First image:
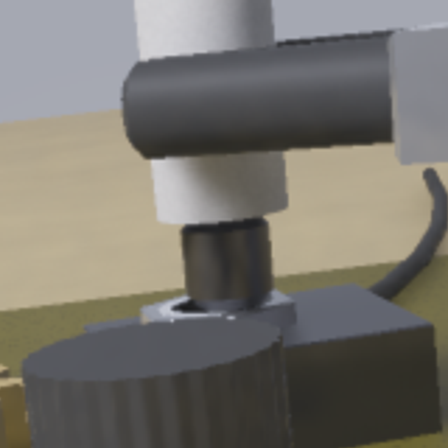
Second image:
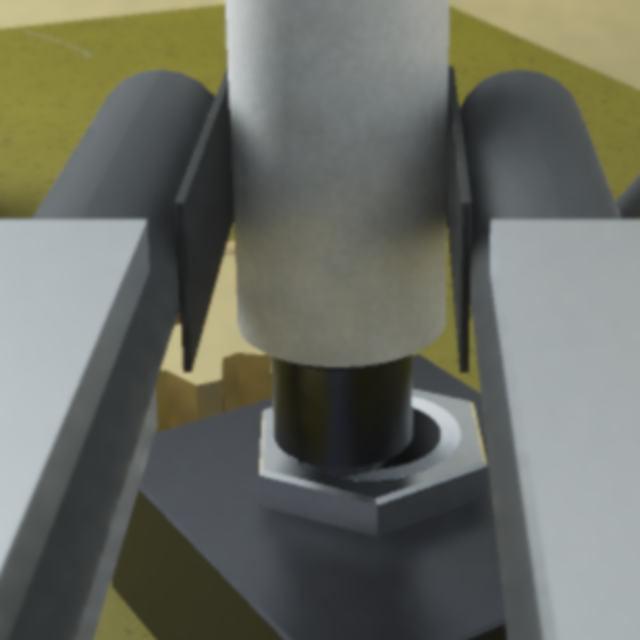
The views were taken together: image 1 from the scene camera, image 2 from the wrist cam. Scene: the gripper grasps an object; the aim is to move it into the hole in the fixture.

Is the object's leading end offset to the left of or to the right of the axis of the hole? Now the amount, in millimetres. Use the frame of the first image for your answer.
2 mm right
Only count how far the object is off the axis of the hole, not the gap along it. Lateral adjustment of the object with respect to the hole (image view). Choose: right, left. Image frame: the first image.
Left
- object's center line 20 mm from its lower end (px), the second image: [341, 260]
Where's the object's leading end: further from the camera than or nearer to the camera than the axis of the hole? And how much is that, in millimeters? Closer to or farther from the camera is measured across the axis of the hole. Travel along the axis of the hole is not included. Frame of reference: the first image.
4 mm nearer
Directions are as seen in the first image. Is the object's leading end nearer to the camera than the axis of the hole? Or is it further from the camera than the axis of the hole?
nearer
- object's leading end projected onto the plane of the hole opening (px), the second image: [343, 452]
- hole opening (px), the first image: [216, 303]
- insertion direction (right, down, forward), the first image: [0.12, 0.95, 0.29]
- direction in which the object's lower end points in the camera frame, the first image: [0.10, 0.95, 0.29]
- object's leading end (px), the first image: [231, 304]
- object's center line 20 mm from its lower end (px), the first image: [219, 172]
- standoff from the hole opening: 0 mm
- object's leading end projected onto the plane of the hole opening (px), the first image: [231, 306]
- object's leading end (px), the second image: [343, 450]
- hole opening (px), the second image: [370, 434]
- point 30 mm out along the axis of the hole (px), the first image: [193, 105]
